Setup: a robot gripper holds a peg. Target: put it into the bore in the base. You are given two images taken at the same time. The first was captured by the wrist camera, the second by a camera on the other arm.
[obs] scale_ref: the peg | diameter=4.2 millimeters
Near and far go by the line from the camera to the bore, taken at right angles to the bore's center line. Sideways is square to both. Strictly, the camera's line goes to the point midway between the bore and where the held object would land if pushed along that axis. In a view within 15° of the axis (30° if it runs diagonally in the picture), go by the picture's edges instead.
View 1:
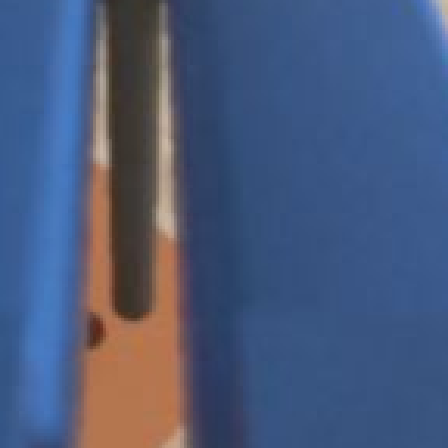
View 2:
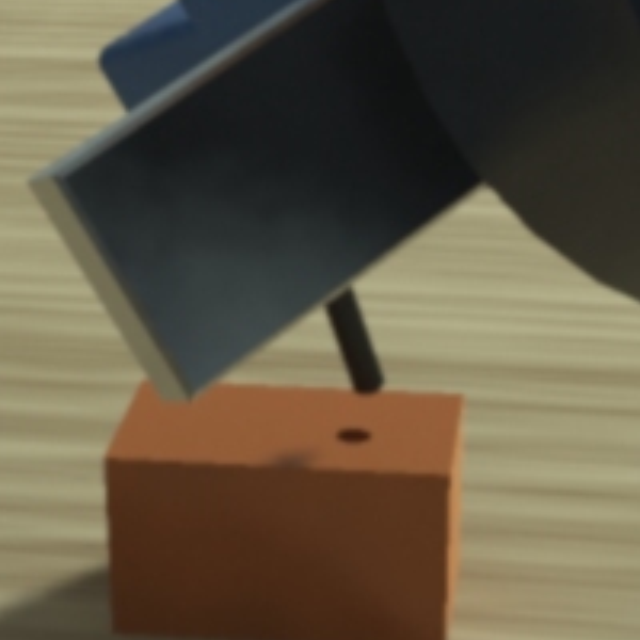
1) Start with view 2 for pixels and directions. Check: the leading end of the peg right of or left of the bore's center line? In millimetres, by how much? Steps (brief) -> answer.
Tip at (370, 387), bore at (353, 435)
Gap along the axis ≈ 5.8 mm
Pushed straight in, it lands at (369, 429)
Its miss has a component of 16.4 px right
Scale that way ≈ 7.89 px/mm
Offset = 16.4 / 7.89 = 2.1 mm
Answer: 2.1 mm right
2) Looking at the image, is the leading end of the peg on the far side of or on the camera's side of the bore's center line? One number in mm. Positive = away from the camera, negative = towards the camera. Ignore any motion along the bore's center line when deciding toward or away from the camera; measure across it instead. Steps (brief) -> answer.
View 2: tip at (370, 387), bore at (353, 435)
View 1: tip at (133, 304), bore at (83, 328)
Let g be the gap along the axis, d the offset away from view 2's camera, and s the offset to the right in view 2
s ≈ 2.1 mm
In view 2 it looks 6.1 mm out along the axis: 0.91 g + 0.41 d = 6.1
In view 1 it looks 4.6 mm out along the axis: 0.54 g + 0.84 d - 0.06 s = 4.6
Solving: g = 5.9 mm, d = 1.9 mm
Answer: 1.9
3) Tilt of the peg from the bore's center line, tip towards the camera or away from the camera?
Away
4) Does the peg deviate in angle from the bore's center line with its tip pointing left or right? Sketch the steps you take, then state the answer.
Tip at (370, 387)
10 mm back along its center line: (348, 325)
If it were straight, that would be at (370, 313)
The difference has a component of 22.3 px left
At about 8.1 px/mm, that's 22.3 / 8.1 = 2.8 mm
Its rear end leans asin(2.8 / 10) = 16° that way, so its tip points right
Answer: Right
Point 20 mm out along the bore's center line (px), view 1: (163, 228)
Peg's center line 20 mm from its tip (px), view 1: (133, 195)
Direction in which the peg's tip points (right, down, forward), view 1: [0.00, 0.65, 0.76]
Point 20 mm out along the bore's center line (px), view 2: (354, 286)
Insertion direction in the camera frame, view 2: [0.01, 0.89, 0.45]
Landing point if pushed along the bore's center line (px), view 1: (111, 331)
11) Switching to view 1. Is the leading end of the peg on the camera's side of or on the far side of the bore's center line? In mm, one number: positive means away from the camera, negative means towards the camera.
1.8
